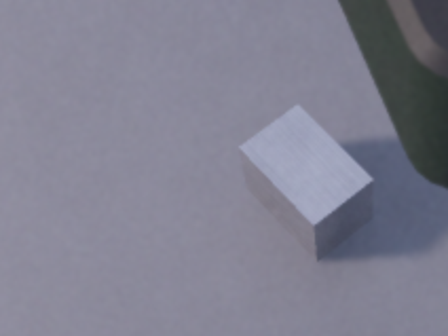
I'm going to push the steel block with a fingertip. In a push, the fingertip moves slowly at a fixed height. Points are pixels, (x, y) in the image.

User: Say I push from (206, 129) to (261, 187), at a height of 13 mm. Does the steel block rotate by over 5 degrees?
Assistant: Yes.
